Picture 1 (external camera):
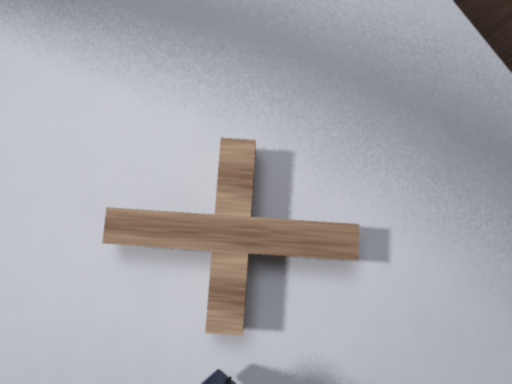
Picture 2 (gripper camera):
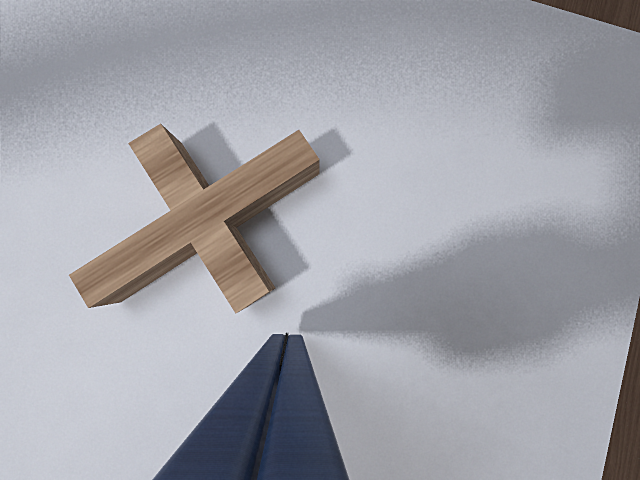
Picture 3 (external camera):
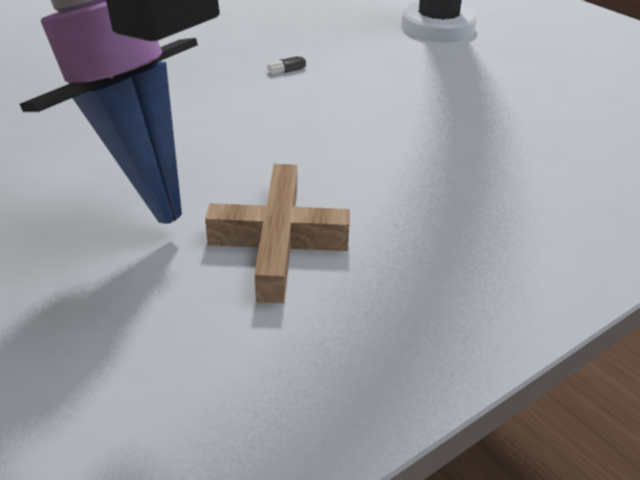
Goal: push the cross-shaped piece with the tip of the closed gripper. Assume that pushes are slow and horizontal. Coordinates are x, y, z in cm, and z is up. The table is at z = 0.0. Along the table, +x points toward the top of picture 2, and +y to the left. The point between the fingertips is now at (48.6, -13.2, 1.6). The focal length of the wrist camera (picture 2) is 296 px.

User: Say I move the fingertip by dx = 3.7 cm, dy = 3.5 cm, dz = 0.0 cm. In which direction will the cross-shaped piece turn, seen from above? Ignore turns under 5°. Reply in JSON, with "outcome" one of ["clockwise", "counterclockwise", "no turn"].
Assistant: {"outcome": "clockwise"}
